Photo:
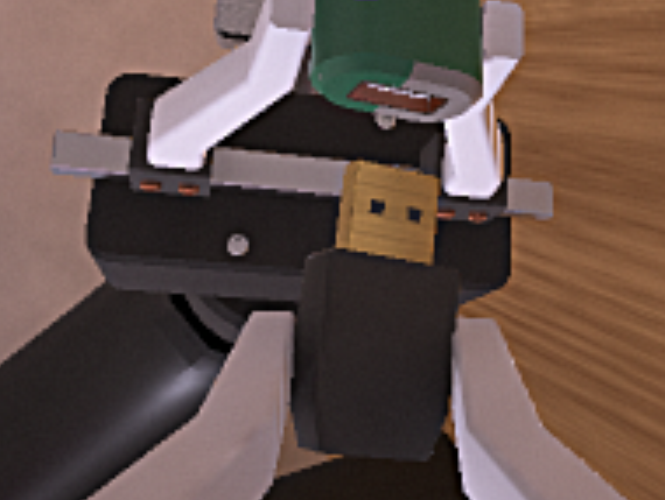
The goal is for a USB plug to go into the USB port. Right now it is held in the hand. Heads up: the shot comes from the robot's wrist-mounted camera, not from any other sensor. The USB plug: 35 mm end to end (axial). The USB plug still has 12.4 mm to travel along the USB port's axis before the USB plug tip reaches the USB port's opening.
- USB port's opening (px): (397, 98)
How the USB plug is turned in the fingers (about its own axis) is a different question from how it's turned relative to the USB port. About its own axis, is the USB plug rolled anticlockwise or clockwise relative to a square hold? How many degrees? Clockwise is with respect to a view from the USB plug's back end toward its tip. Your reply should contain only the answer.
clockwise, 24.9°
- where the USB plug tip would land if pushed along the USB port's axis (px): (393, 86)
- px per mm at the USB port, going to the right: 7.1
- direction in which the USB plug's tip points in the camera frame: [0.10, -0.96, 0.26]
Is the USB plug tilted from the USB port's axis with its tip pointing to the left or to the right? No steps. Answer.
right
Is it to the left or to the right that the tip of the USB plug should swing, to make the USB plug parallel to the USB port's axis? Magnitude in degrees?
left, 5.4°
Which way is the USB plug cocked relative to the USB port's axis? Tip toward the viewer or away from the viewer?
toward
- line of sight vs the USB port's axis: 64.6°
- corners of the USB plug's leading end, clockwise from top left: (344, 165), (358, 158), (441, 177), (424, 183)
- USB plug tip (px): (392, 171)
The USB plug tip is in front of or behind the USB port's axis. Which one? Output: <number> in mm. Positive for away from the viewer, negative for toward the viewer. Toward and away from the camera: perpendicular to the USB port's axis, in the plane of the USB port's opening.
-4.0
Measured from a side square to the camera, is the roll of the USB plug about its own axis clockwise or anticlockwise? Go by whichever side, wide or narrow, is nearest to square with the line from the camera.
clockwise
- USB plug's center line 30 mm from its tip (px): (367, 407)
